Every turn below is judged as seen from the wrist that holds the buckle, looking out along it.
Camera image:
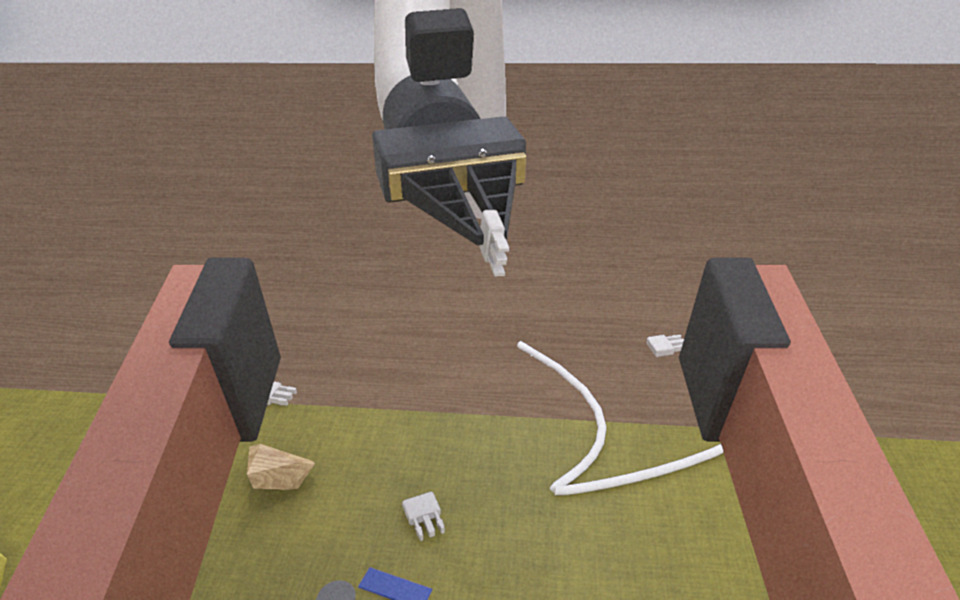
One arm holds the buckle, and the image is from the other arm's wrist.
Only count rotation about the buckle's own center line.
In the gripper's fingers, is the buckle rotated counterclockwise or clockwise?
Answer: Counterclockwise

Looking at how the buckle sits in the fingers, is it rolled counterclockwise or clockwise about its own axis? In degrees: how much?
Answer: 6 deg counterclockwise
